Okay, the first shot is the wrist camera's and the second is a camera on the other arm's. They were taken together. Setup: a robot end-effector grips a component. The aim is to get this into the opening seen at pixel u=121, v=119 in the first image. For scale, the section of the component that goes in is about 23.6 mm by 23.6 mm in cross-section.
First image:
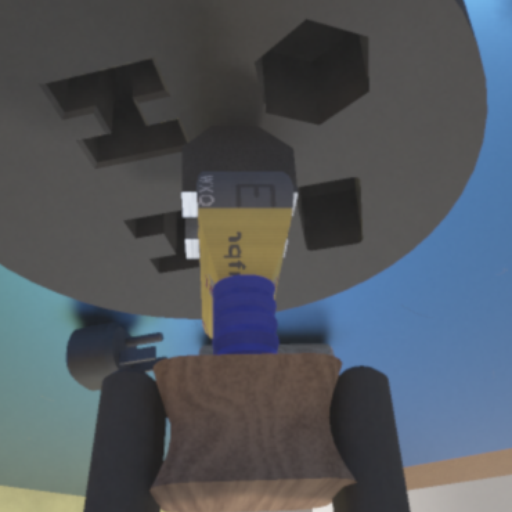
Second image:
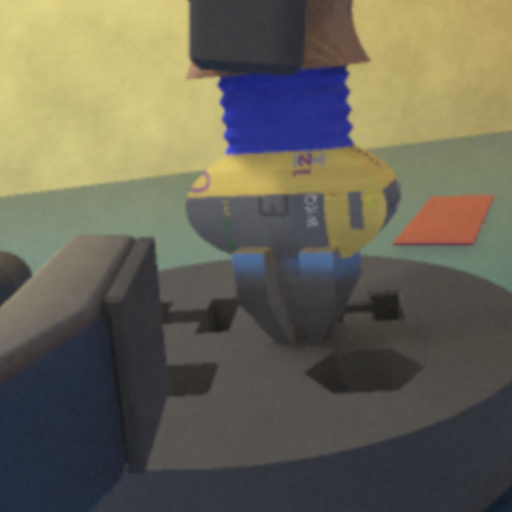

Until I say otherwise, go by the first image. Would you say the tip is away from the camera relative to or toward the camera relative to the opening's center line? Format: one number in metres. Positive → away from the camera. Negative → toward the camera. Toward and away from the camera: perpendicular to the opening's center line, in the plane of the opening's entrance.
0.005
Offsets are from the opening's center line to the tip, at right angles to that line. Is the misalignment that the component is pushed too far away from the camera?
Yes
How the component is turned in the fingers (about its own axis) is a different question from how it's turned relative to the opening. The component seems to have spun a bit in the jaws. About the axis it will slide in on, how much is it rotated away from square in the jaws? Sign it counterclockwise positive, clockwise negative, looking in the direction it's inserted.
-3.3°
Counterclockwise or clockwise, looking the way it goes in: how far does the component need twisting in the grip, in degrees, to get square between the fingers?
counterclockwise, 3.3 degrees
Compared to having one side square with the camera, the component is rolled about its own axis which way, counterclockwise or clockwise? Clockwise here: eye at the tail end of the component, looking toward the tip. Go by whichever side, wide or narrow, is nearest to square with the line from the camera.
Clockwise
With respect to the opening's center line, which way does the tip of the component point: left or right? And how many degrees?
Left, 0.3°
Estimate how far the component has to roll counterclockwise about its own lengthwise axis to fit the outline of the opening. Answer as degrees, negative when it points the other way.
15.5
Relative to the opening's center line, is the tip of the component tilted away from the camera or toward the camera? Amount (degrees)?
Toward, 0.8°
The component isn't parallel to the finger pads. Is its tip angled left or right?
Left
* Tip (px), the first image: (234, 144)
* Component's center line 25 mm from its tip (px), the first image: (237, 230)
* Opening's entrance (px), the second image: (357, 306)
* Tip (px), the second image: (306, 336)
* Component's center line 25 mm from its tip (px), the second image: (297, 237)
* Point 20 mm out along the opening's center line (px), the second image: (353, 235)
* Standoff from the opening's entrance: 0.001 m
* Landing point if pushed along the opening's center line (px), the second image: (306, 339)
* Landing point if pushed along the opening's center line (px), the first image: (234, 142)
